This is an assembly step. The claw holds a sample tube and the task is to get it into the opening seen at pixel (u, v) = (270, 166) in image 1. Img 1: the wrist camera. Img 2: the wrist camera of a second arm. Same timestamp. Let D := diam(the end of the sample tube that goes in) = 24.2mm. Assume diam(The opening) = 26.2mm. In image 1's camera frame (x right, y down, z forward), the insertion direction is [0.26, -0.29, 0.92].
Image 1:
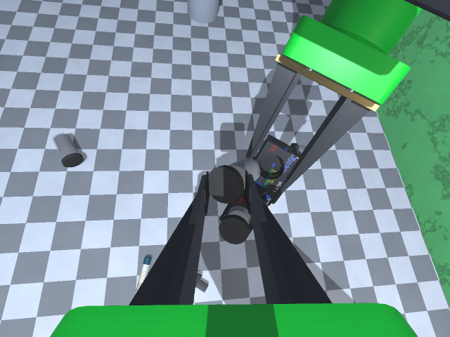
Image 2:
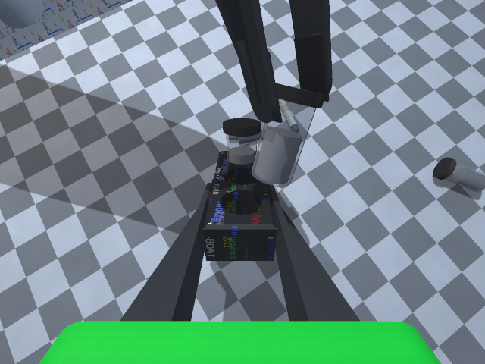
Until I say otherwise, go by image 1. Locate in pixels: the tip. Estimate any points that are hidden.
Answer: (248, 169)
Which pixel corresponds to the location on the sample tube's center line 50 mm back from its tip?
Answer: (223, 184)
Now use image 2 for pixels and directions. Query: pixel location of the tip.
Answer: (270, 178)
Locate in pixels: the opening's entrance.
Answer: (242, 201)
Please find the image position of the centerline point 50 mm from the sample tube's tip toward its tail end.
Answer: (296, 91)
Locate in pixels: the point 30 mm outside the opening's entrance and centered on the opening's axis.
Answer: (242, 152)
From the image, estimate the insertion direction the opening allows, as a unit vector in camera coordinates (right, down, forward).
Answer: [0.00, 0.88, 0.48]
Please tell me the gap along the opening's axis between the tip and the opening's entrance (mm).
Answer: 9.7 mm
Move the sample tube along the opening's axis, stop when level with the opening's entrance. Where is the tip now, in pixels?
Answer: (269, 192)
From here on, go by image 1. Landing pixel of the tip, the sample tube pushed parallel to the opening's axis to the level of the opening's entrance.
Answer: (250, 166)
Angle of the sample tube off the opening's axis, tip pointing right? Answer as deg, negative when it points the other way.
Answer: 13
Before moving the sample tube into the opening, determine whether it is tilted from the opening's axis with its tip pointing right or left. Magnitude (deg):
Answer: Right, 13°
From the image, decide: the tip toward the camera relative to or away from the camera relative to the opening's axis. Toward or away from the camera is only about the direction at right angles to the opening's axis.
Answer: Away
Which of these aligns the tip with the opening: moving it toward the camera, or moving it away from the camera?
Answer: Toward
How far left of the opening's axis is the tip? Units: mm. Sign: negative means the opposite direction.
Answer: 18.5
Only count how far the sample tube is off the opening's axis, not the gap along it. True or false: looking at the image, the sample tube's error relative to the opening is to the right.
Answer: False
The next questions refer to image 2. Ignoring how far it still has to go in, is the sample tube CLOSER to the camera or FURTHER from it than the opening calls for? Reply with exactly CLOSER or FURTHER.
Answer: FURTHER
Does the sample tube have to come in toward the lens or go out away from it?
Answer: in
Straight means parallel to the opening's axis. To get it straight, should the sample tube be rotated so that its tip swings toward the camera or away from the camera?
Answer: Away from the camera
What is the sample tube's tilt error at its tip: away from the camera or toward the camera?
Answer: The tip is off by 5° toward the camera.
